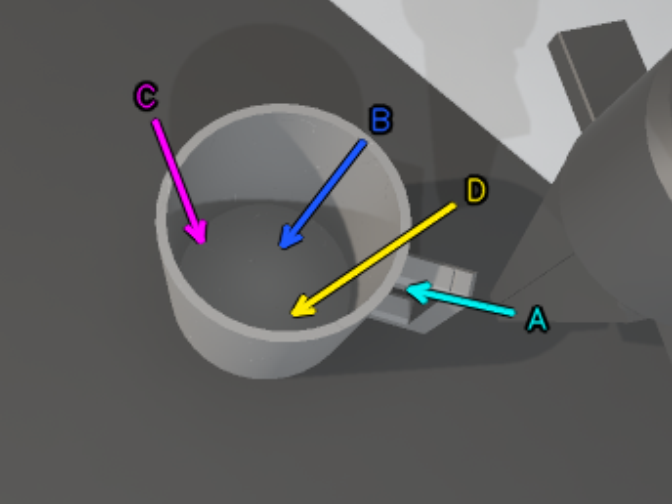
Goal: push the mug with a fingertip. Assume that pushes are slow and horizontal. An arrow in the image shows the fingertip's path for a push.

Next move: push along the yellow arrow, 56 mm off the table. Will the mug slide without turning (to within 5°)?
No
